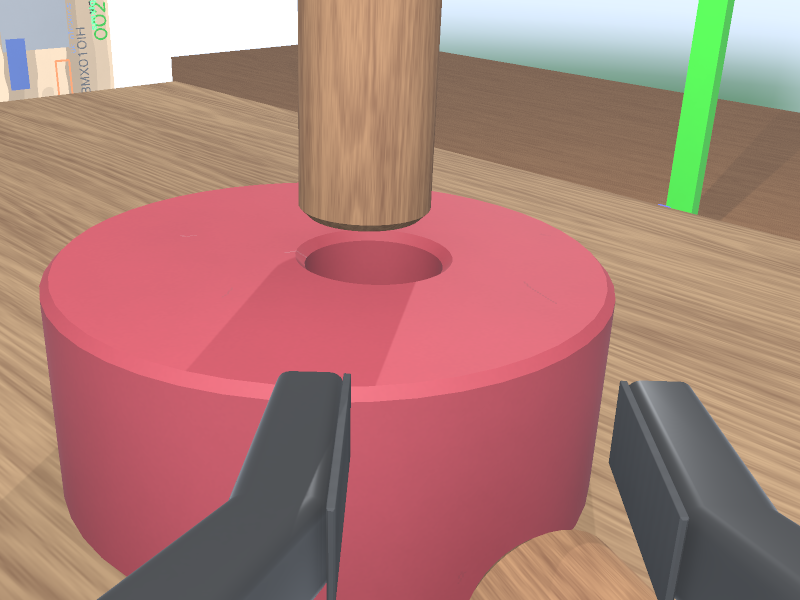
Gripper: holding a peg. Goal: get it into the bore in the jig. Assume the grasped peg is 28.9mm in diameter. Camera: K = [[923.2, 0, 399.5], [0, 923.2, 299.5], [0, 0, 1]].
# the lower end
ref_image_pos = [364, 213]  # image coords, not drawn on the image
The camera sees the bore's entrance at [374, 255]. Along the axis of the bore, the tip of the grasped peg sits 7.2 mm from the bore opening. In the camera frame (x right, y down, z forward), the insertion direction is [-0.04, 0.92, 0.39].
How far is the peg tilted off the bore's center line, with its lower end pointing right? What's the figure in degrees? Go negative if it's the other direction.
0
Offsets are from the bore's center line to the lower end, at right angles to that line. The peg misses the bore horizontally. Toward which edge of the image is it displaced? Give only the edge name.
left
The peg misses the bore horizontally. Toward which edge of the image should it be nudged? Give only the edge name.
right
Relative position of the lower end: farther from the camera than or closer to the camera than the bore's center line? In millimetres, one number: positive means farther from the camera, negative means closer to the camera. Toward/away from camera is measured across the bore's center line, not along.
+7
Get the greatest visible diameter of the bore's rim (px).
138 px
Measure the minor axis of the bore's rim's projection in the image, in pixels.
48 px
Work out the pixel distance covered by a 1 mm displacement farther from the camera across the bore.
1.6
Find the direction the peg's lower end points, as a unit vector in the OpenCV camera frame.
[-0.04, 0.92, 0.39]
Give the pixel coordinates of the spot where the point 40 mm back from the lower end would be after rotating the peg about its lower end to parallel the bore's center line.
[369, 23]
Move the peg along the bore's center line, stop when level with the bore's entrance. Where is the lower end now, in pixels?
[363, 243]
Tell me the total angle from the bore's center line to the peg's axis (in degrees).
0 deg
